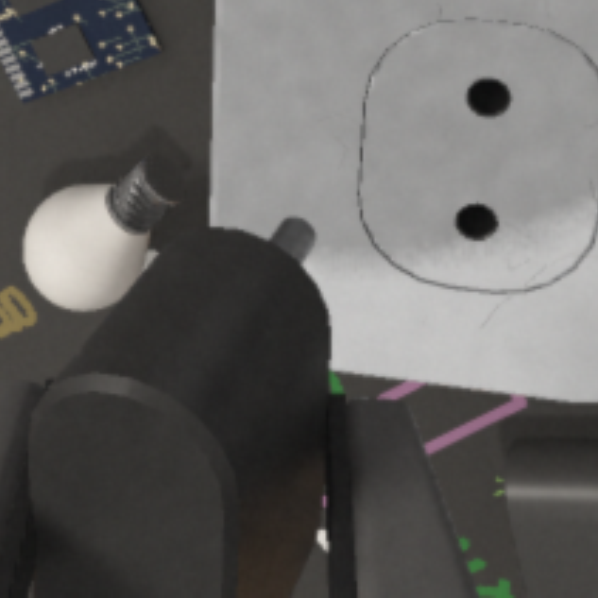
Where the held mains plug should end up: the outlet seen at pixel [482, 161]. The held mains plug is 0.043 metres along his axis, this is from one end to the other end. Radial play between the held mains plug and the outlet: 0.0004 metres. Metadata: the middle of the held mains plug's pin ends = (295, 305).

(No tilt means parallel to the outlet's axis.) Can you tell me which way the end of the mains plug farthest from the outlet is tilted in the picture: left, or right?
Left
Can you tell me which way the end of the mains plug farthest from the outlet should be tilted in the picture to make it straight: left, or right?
Right
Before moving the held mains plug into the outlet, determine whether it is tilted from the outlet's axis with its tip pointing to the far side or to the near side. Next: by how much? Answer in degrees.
Near side, 1°
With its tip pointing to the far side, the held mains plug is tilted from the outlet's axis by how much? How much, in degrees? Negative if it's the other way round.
-1
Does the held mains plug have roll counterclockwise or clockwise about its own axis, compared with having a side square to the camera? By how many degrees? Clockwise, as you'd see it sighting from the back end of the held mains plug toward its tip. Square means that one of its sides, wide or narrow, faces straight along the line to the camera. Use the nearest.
Counterclockwise, 24°
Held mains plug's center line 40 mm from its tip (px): (140, 560)
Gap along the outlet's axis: 37.8 mm
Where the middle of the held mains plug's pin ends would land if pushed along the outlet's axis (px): (332, 146)
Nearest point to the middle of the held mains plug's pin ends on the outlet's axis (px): (480, 326)
